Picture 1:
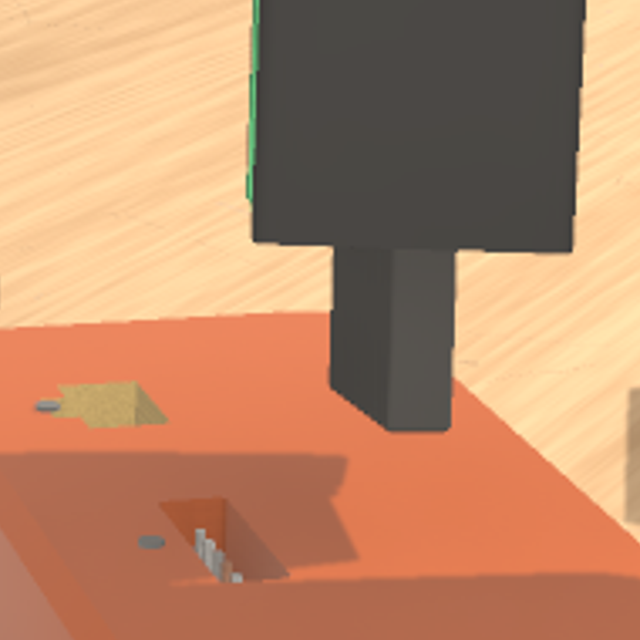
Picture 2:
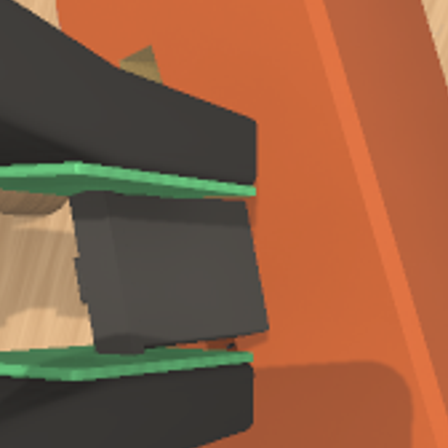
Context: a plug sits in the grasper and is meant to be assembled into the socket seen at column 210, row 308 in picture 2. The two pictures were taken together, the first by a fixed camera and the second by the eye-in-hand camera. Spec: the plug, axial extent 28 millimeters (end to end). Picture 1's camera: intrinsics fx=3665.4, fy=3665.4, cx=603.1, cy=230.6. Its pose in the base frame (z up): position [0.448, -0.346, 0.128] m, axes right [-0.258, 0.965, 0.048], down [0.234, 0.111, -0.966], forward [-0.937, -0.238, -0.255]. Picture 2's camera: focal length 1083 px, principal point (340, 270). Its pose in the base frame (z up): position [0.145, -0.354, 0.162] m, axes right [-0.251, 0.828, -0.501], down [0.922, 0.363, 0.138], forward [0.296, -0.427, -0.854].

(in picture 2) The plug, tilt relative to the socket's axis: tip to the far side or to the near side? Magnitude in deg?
2° to the far side

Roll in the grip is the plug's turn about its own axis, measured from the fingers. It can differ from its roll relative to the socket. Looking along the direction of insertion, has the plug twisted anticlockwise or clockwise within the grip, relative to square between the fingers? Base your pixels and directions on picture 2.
anticlockwise

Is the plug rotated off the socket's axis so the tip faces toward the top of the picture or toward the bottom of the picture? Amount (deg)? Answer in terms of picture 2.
6° down

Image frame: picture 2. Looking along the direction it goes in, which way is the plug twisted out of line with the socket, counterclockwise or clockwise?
It's twisted 3° clockwise out of line.

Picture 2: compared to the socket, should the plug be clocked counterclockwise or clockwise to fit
counterclockwise

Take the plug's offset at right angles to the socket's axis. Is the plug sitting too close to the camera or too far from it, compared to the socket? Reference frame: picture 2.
Too close

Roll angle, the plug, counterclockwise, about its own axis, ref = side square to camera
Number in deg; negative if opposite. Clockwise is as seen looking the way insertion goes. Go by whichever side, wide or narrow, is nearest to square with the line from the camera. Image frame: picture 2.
10
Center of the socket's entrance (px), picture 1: (222, 538)
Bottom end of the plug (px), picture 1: (388, 410)
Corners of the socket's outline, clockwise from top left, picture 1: (156, 502), (225, 496), (293, 577), (220, 583)
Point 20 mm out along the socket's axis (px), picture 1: (228, 281)
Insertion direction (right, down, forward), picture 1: [-0.05, 0.97, 0.25]
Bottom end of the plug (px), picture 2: (244, 268)
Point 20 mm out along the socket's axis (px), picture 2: (120, 333)
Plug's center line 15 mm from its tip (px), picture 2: (174, 271)
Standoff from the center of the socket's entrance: 8 mm
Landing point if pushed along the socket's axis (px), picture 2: (276, 260)
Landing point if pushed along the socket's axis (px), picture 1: (384, 508)

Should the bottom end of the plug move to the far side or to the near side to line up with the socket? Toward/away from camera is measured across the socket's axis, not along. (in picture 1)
Near side

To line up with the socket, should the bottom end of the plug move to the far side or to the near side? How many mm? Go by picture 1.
8 mm to the near side
